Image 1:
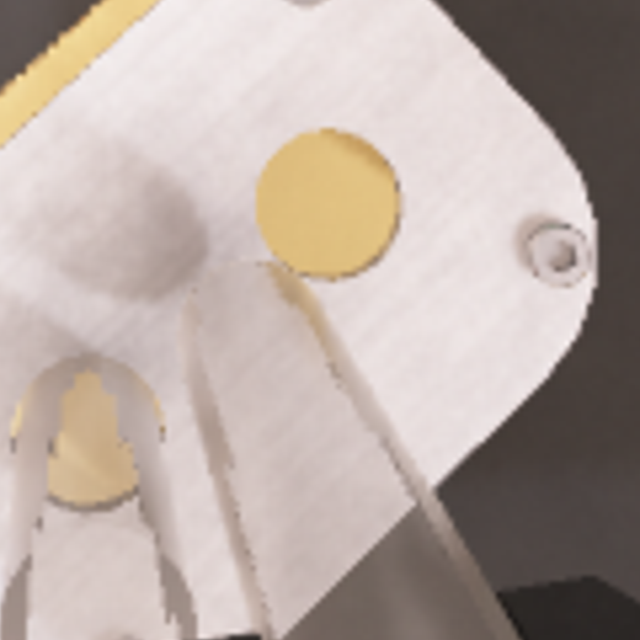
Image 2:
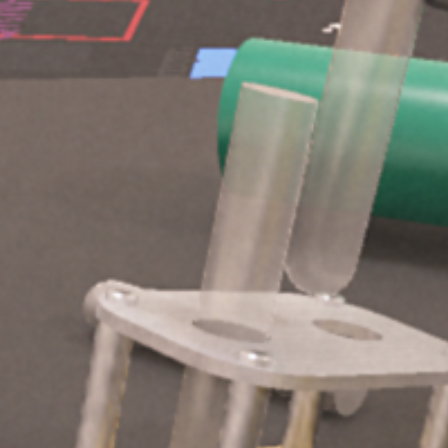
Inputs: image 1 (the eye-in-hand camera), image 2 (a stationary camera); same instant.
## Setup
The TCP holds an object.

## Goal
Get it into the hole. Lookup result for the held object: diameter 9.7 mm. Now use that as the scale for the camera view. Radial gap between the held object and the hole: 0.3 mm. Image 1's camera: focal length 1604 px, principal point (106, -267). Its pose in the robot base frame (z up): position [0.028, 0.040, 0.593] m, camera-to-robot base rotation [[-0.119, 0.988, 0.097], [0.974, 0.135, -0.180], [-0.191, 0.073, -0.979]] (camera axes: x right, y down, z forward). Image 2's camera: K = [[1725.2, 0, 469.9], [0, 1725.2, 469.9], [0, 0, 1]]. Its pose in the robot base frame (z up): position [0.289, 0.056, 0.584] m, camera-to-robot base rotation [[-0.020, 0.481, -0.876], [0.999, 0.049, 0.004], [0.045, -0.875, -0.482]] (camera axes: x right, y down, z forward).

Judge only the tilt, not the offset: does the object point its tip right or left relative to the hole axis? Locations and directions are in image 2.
left
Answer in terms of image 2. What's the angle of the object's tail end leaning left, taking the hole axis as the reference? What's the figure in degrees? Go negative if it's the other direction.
-2
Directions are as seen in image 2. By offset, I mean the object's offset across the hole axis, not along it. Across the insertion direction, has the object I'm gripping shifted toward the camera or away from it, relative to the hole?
It has shifted toward the camera.
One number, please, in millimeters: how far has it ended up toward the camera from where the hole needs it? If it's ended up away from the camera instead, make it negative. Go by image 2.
+6.9 mm
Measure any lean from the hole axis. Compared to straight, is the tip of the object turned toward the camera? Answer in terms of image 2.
No
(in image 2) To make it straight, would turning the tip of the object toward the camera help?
Yes
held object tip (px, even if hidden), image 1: (243, 316)
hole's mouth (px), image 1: (328, 204)
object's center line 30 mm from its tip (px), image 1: (329, 521)
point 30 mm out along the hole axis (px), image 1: (425, 303)
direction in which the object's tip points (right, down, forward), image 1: [-0.05, 0.04, 1.00]
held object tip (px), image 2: (311, 292)
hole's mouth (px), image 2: (347, 329)
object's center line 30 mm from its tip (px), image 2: (366, 74)
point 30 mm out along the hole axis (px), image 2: (394, 117)
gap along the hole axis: 5.3 mm
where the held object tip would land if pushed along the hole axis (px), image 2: (303, 330)
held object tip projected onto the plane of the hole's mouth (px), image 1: (235, 298)
